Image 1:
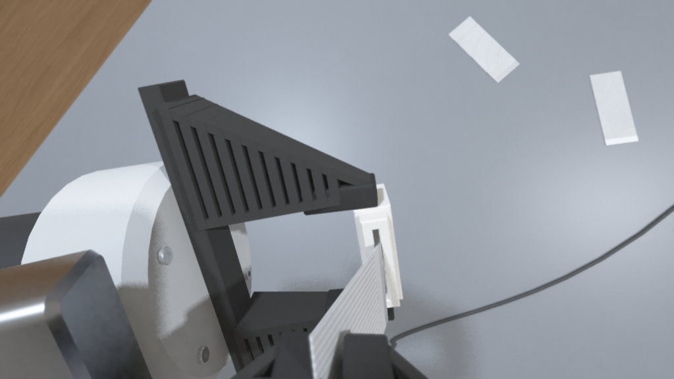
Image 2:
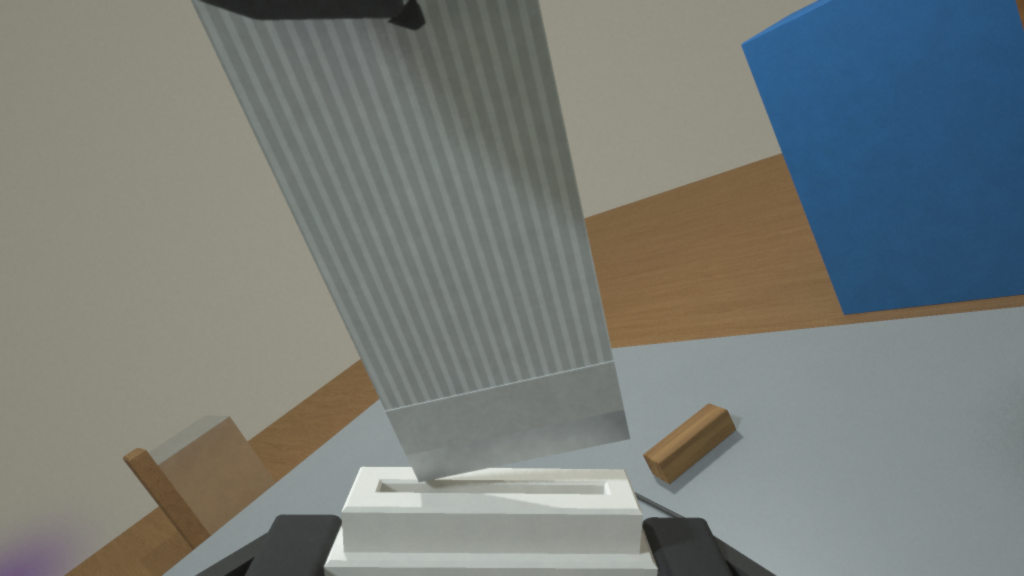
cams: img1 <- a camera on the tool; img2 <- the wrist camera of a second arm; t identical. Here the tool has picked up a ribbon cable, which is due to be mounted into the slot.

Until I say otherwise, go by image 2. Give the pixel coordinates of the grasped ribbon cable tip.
(522, 459)

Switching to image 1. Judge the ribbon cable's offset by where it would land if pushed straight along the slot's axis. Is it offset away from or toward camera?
Away

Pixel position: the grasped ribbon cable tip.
(383, 281)

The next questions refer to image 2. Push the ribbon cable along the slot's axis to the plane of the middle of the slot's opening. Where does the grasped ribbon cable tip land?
(521, 486)

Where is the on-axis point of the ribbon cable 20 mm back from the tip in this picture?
(467, 296)

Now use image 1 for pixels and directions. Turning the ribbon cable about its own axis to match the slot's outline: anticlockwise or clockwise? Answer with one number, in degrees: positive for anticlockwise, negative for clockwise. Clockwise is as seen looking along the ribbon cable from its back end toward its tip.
+1

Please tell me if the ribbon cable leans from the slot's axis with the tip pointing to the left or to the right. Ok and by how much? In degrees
Right, 13°

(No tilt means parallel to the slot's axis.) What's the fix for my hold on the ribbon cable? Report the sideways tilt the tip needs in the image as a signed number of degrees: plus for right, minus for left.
-13°

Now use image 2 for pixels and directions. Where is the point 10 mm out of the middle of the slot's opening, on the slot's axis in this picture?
(495, 399)

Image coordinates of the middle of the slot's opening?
(493, 486)

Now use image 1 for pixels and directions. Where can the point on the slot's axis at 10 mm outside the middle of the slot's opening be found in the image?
(384, 287)

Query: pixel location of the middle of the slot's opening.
(381, 266)

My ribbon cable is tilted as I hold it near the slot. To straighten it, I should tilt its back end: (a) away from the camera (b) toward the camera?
a

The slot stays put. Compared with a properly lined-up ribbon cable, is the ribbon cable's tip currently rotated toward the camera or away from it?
The tip is rotated 17° away from the camera.

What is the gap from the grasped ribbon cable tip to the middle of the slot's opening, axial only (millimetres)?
3.3 mm

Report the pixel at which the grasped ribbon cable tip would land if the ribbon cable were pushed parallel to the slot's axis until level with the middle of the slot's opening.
(382, 275)

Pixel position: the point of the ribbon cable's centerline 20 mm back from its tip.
(368, 311)

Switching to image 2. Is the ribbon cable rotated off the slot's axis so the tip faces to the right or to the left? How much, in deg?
Right, 16°

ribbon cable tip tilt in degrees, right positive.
16
